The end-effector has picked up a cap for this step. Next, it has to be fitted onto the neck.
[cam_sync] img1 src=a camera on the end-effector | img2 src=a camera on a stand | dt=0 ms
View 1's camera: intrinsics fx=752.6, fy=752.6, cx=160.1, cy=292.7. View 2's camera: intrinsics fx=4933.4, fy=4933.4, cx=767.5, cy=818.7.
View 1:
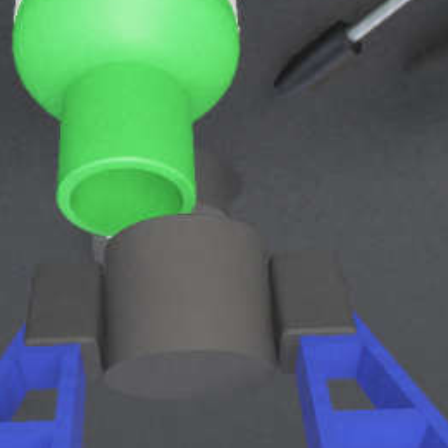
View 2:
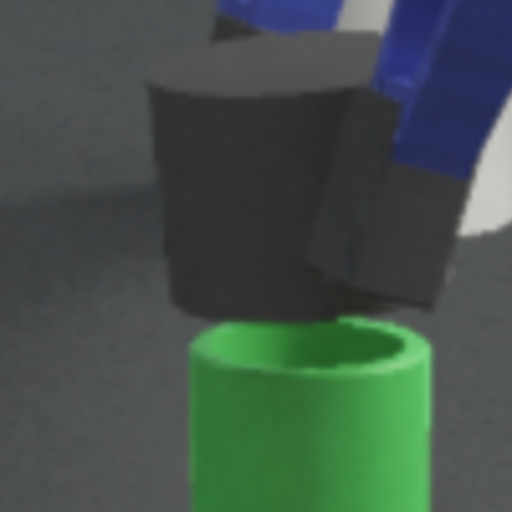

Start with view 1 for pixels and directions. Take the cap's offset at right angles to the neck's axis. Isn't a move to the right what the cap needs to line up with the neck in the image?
No

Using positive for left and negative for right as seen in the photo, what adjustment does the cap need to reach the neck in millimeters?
+9 mm

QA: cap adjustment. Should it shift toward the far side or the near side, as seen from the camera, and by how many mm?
Near side, 3 mm

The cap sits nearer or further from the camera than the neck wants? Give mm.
Further, 3 mm.

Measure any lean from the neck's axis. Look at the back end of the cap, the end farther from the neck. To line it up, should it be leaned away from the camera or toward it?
Toward it
